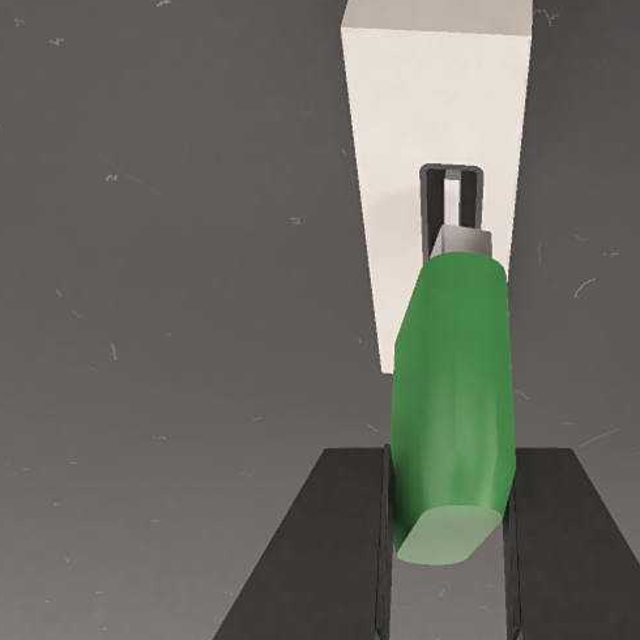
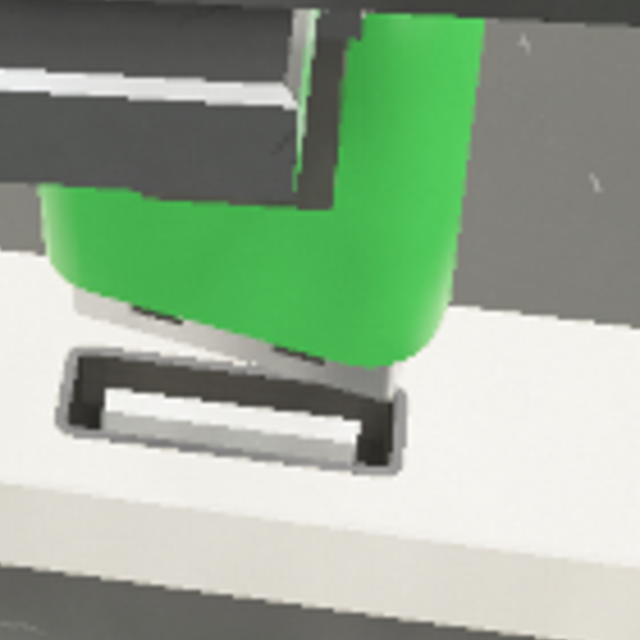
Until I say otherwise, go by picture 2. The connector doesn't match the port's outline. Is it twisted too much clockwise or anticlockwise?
clockwise
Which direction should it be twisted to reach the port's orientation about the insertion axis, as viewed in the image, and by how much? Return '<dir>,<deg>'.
counterclockwise,14
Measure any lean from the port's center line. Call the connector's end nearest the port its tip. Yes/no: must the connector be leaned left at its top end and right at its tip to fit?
no
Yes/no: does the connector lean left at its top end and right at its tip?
yes
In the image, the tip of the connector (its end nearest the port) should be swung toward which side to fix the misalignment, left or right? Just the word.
left
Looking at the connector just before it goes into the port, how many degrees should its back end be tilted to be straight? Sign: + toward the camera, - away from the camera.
-5°
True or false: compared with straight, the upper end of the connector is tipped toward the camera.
True
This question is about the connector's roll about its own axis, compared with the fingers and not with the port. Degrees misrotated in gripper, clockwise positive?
+14°
